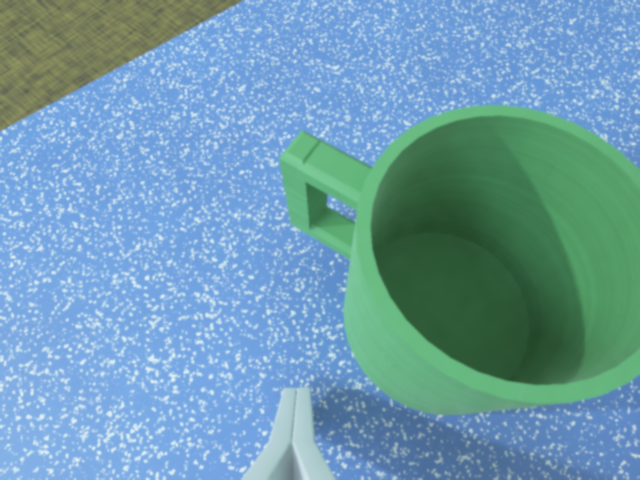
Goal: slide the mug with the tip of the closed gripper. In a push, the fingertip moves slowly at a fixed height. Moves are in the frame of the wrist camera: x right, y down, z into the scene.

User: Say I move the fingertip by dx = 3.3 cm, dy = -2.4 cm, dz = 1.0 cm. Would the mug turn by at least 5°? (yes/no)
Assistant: no
